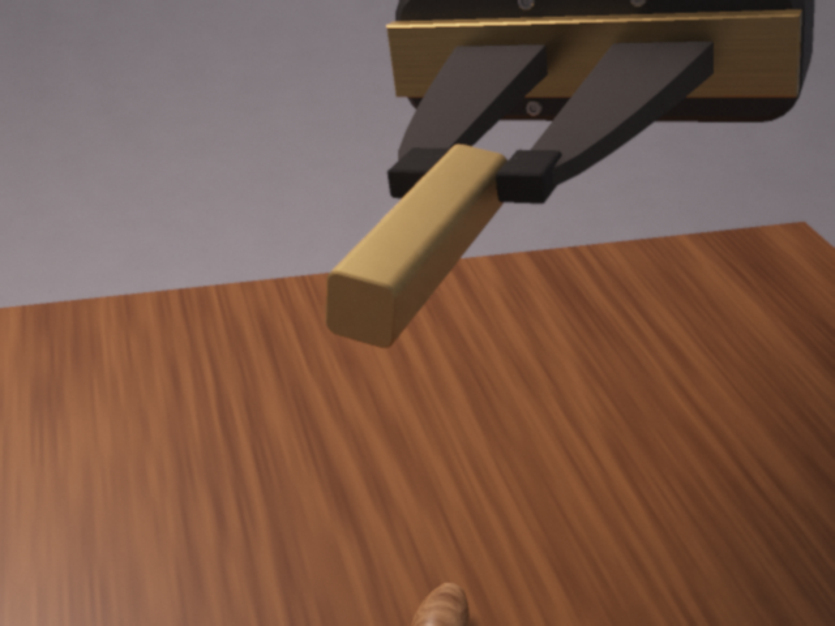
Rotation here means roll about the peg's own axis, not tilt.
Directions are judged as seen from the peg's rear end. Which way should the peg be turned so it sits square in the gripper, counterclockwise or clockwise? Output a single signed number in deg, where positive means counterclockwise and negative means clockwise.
-12

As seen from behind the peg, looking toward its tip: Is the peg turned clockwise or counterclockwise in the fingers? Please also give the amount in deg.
counterclockwise, 12°

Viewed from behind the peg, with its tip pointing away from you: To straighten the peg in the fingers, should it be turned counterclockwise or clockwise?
clockwise
